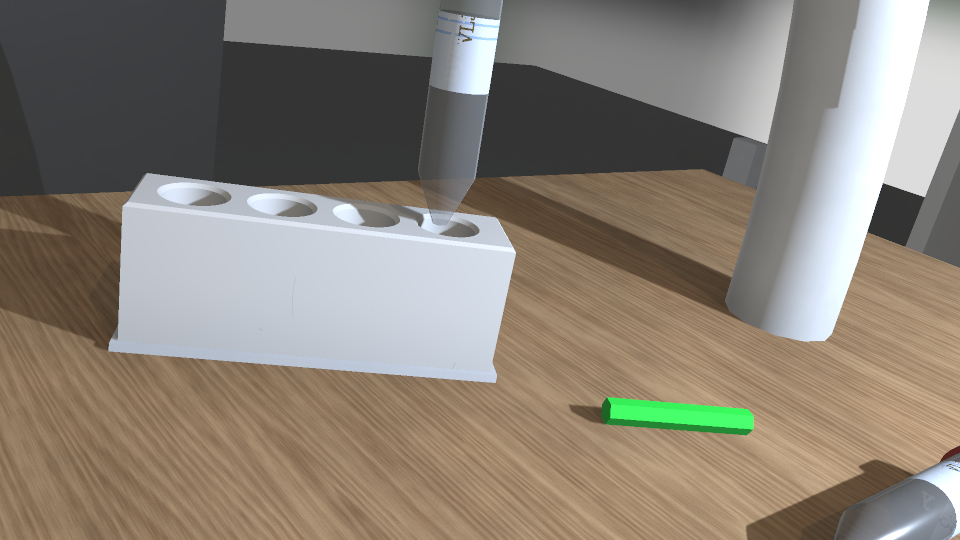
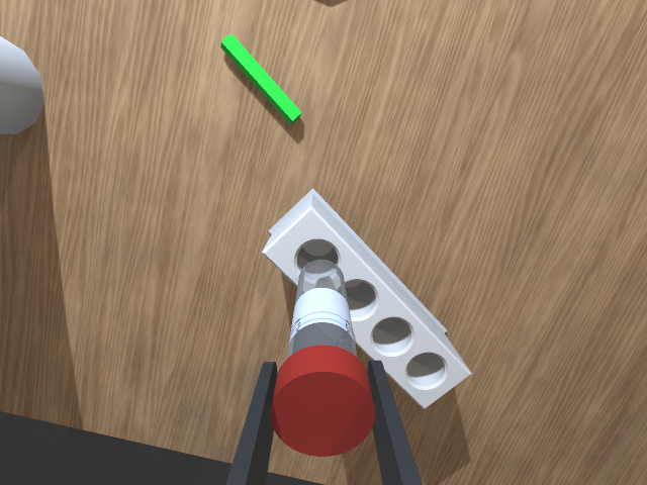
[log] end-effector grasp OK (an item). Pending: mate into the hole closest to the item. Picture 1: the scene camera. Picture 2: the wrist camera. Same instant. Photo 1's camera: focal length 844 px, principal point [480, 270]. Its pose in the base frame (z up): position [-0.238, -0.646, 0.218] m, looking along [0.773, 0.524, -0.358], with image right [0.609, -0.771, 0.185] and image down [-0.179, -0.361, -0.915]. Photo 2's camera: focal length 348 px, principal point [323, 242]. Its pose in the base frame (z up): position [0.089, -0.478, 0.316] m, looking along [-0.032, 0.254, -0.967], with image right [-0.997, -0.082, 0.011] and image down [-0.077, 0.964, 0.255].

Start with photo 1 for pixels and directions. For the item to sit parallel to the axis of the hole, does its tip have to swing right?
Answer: no
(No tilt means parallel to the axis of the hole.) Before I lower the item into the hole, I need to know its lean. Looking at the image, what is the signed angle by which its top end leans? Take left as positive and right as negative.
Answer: 2°
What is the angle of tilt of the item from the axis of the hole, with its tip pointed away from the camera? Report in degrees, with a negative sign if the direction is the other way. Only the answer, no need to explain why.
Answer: -1
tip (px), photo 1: [439, 223]
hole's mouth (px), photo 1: [447, 225]
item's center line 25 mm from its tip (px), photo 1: [446, 175]
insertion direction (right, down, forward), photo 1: [-0.19, 0.92, 0.36]
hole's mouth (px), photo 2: [317, 261]
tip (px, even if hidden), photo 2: [321, 266]
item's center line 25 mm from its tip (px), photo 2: [321, 280]
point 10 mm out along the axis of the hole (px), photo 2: [317, 266]
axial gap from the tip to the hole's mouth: 0.3 mm
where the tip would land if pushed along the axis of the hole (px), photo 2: [321, 265]
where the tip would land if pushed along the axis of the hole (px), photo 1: [439, 223]
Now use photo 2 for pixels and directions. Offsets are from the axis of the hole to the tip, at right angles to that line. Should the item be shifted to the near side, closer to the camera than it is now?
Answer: Yes
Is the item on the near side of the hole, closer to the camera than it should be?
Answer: No
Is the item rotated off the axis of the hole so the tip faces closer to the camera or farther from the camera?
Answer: closer
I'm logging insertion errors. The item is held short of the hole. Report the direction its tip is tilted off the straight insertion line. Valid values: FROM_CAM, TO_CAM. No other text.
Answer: TO_CAM
